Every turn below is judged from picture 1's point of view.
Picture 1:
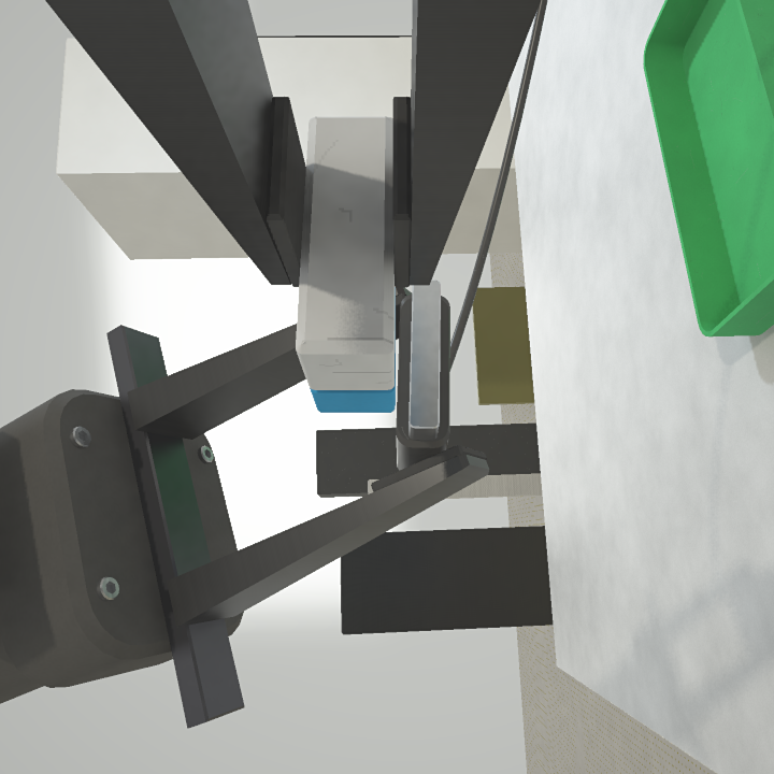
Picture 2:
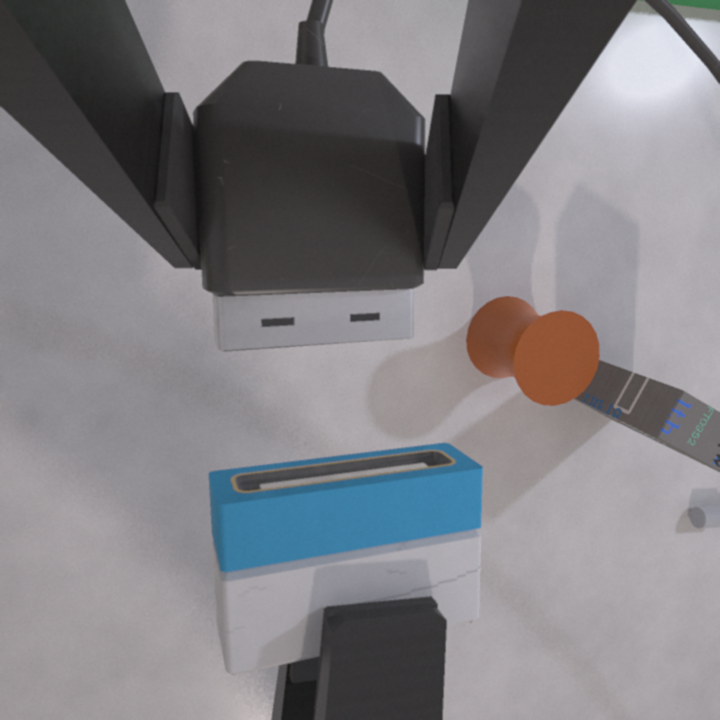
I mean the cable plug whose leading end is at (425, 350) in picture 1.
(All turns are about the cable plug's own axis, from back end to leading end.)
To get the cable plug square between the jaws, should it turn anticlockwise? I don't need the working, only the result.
Yes
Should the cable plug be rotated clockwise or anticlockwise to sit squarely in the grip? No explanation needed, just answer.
Anticlockwise
